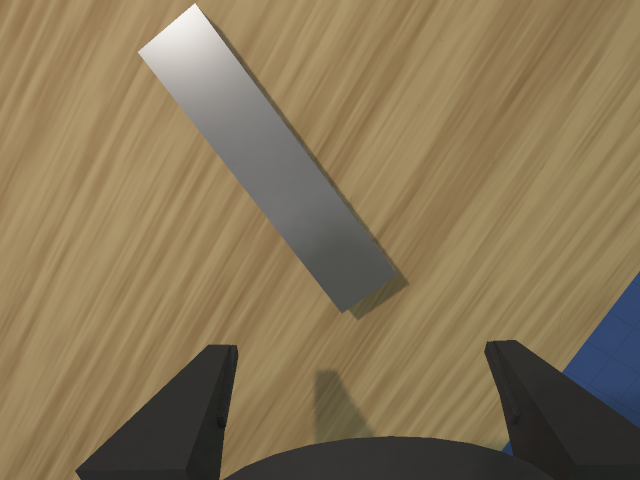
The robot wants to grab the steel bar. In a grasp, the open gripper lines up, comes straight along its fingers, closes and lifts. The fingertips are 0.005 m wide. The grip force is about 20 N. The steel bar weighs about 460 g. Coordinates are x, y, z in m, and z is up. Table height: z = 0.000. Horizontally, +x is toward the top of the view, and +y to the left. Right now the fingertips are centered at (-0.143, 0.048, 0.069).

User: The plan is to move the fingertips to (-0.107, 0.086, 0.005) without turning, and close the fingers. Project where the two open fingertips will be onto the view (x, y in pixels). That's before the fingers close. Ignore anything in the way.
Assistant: (173, 203) and (350, 200)

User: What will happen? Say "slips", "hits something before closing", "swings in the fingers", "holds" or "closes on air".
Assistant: hits something before closing
